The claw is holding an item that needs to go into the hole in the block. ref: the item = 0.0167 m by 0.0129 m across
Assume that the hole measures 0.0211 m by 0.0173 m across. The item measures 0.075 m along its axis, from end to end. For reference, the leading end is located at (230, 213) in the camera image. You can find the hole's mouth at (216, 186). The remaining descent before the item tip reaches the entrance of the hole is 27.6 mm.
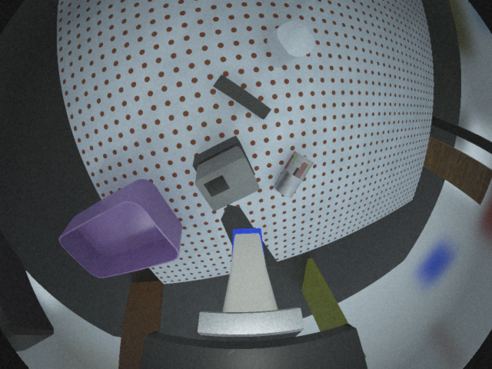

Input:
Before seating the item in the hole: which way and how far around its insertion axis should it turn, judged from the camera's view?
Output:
clockwise 39°
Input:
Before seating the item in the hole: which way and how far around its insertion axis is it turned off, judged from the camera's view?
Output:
counterclockwise 39°
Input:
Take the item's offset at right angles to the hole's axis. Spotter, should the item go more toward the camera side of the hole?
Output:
Yes
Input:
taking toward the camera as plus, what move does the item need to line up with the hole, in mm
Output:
+14.3 mm
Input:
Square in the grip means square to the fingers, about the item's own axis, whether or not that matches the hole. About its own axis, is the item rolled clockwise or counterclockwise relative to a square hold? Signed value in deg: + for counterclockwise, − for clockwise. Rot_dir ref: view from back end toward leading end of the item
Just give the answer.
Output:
-31
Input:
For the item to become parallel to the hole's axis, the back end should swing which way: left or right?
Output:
Left
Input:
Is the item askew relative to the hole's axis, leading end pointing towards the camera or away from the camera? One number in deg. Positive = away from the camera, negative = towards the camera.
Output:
4
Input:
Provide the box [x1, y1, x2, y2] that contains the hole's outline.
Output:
[203, 174, 230, 197]
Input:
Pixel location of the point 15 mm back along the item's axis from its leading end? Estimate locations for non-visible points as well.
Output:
(235, 222)
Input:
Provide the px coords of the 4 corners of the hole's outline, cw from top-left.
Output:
(203, 184), (222, 174), (230, 188), (211, 197)
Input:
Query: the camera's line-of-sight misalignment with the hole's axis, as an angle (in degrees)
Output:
29
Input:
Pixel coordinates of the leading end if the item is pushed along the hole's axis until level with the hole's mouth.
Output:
(227, 197)
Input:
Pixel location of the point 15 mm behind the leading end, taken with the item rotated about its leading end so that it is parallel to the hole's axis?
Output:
(232, 223)
